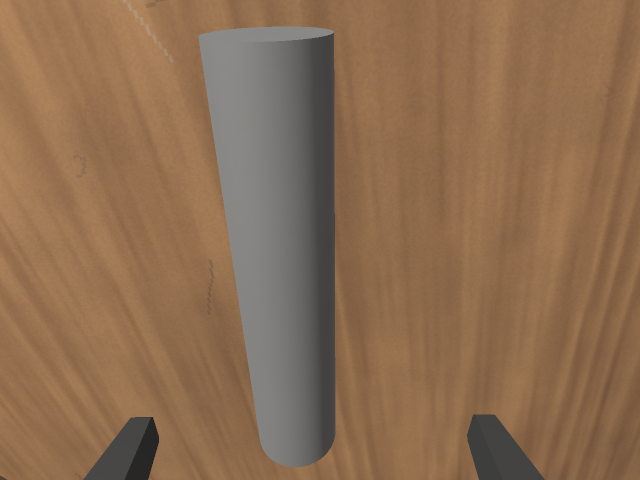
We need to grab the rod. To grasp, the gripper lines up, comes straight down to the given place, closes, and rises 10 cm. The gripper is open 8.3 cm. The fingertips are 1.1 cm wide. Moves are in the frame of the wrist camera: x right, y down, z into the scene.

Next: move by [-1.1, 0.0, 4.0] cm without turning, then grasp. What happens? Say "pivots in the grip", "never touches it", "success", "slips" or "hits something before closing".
success

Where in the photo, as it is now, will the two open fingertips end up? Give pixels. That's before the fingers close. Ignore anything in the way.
[166, 379] and [399, 377]

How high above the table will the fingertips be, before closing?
0.2 cm
